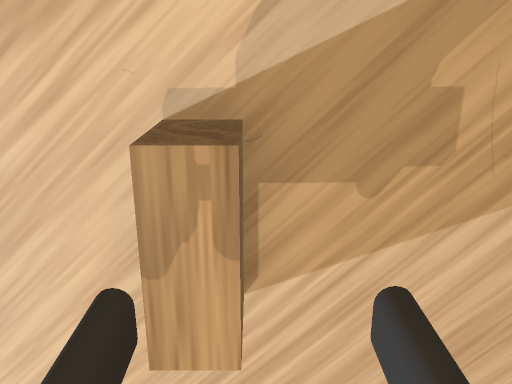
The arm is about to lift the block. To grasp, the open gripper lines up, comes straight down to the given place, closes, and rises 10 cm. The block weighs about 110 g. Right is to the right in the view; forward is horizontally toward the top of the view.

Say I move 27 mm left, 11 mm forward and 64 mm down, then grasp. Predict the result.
It's held firmly, and lifts cleanly.

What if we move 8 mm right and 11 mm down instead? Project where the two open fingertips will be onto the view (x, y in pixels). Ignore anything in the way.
[169, 297] and [384, 296]

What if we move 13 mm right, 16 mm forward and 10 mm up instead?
[171, 288] and [433, 286]
